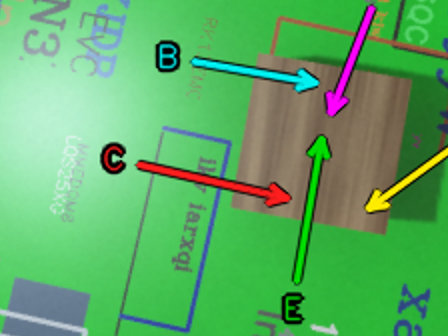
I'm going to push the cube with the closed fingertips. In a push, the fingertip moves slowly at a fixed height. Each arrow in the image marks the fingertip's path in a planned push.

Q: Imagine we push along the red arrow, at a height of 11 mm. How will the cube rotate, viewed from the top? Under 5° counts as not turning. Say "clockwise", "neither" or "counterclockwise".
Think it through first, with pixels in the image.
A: The push goes from (139, 164) to (286, 198).
In the image, it goes mostly right.
The center of mass is at (320, 140).
The push's line passes below the center of mass.
Pushing right, below the center of mass, turns it counterclockwise.
Answer: counterclockwise
